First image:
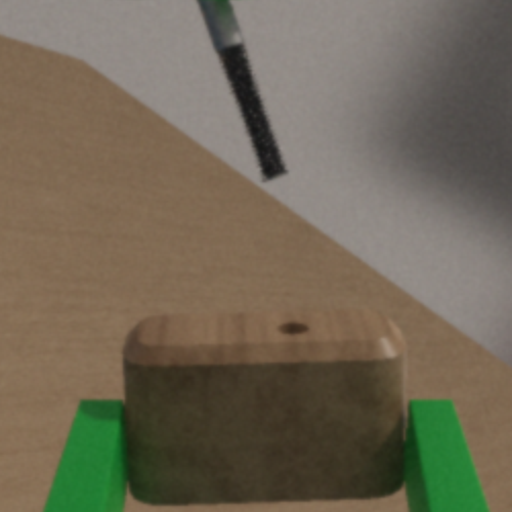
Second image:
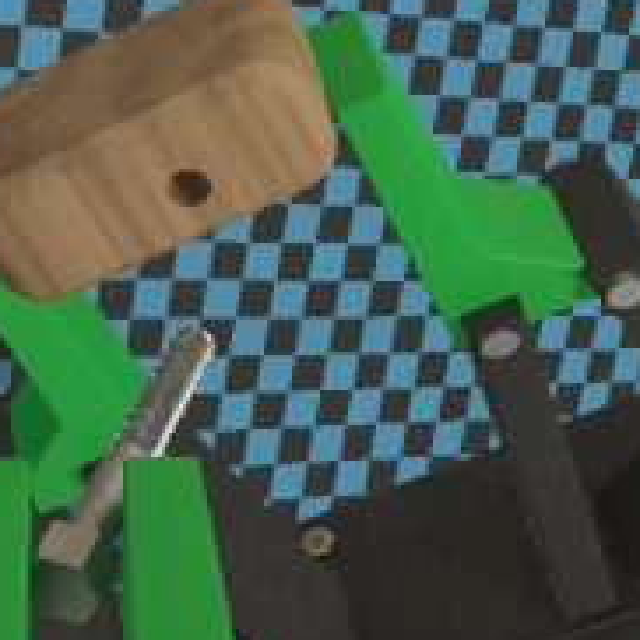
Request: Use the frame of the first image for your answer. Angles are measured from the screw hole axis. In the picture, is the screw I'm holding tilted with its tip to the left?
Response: No
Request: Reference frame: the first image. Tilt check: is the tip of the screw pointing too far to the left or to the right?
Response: right
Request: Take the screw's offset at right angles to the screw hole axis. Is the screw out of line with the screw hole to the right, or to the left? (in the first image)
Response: left
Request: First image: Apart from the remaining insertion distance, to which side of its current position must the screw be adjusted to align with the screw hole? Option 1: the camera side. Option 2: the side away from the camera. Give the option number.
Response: 2
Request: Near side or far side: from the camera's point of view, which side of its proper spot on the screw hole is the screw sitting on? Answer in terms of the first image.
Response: Near side
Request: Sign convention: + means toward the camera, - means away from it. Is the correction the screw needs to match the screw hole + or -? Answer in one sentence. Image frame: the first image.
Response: The correction is -.
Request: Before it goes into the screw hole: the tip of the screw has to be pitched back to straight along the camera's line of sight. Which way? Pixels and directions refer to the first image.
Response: Away from the lens
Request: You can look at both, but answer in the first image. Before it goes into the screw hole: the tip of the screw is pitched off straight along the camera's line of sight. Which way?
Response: Toward the lens
